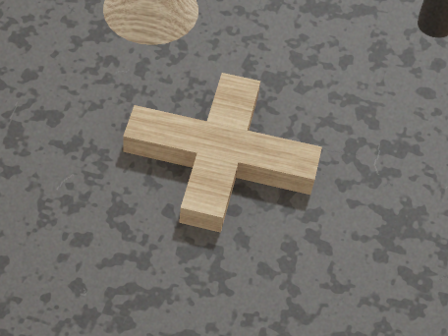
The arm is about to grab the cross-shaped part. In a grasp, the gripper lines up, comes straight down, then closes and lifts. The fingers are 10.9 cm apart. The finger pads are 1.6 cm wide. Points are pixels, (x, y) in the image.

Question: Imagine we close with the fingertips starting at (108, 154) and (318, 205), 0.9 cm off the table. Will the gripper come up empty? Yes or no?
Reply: No
